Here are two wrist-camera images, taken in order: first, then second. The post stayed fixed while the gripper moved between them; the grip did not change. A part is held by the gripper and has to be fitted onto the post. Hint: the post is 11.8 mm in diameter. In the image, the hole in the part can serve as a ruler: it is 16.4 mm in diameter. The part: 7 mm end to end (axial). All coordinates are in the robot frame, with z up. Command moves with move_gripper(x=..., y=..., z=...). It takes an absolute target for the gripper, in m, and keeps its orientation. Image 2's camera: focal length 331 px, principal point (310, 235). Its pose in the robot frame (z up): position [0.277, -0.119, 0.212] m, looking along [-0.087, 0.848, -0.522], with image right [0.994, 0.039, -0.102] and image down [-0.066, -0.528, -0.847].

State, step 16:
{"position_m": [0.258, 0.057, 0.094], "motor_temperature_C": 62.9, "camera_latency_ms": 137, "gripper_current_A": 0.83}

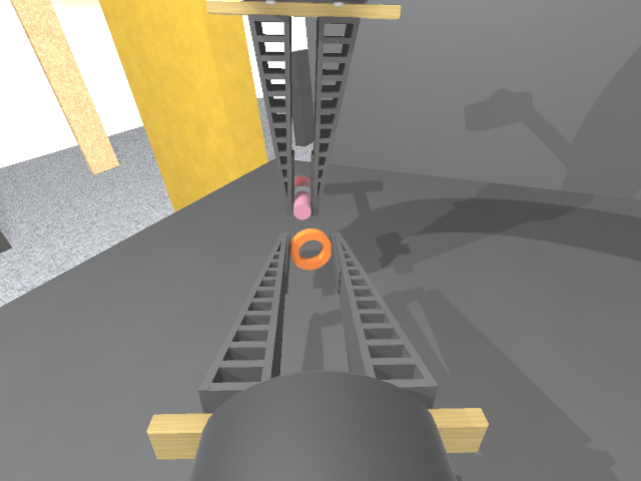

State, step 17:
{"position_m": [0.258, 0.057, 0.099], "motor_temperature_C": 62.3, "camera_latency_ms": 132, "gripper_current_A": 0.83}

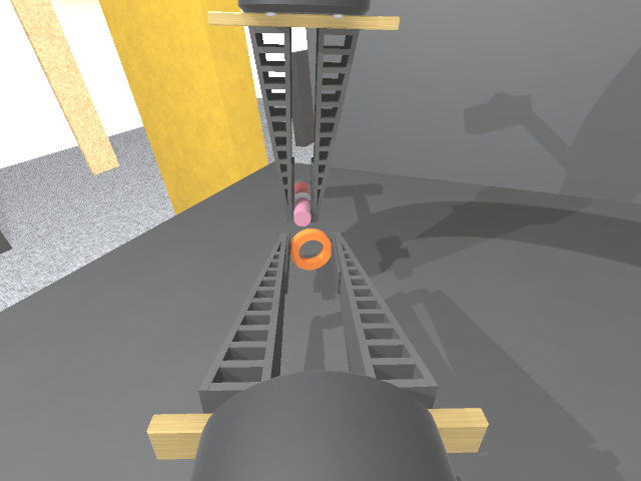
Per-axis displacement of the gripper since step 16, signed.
[0.000, 0.000, 0.005]
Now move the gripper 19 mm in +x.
move_gripper(x=0.277, y=0.057, z=0.099)
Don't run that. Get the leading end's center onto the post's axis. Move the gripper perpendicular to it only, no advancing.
move_gripper(x=0.255, y=0.057, z=0.111)
